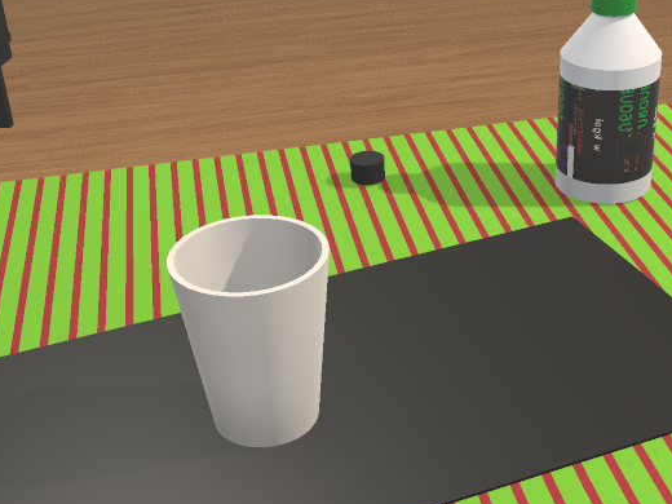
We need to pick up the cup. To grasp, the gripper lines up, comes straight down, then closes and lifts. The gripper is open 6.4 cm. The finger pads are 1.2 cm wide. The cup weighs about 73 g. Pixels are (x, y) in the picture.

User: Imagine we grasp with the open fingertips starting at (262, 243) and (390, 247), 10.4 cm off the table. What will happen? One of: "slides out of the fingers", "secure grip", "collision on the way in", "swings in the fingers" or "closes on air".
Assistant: closes on air
